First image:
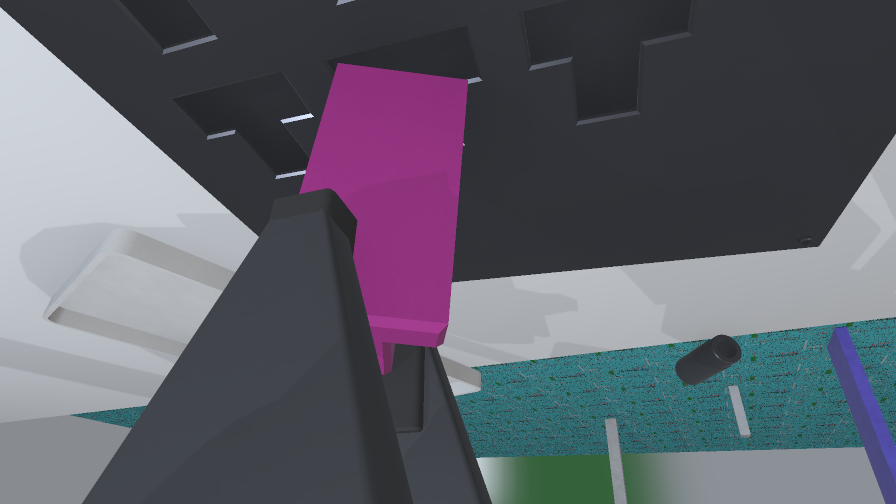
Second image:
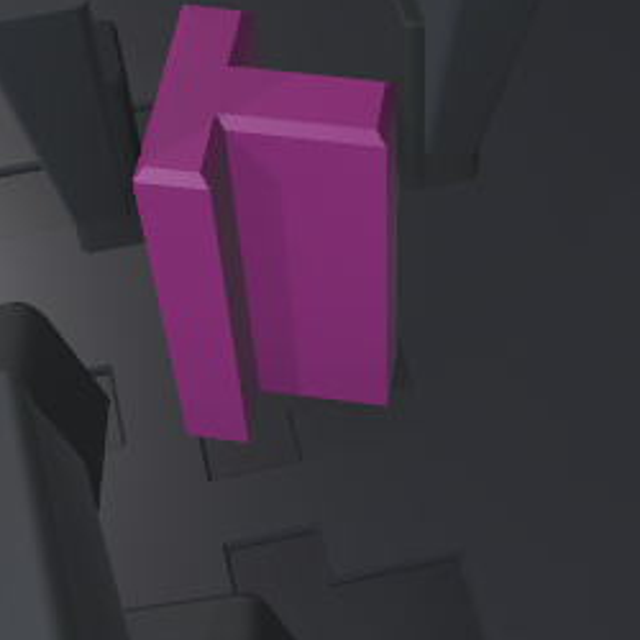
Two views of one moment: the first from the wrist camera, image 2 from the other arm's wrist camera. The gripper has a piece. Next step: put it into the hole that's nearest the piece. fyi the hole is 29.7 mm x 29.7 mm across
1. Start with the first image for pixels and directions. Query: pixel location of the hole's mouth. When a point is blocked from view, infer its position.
(417, 102)
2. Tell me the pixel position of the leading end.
(403, 116)
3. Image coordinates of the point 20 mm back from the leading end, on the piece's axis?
(391, 186)
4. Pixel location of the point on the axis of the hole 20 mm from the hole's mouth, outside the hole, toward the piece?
(409, 170)
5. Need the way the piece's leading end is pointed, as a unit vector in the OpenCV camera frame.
[0.08, -0.86, 0.50]
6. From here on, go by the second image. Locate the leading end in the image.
(299, 371)
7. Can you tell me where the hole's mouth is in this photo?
(295, 367)
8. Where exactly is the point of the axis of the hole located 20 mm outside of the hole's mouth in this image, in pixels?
(287, 280)
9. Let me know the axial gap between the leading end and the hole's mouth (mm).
4
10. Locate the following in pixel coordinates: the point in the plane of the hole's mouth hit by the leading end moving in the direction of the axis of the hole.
(300, 385)
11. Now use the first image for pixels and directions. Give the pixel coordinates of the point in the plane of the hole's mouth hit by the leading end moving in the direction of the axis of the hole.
(404, 105)
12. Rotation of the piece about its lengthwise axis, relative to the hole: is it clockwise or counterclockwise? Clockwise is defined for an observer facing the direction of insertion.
Clockwise
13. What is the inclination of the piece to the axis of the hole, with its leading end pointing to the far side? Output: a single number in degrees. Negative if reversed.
0
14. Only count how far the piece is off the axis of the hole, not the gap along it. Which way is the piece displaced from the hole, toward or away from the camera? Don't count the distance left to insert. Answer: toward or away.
away
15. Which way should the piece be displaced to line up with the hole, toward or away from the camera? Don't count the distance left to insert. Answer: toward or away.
toward
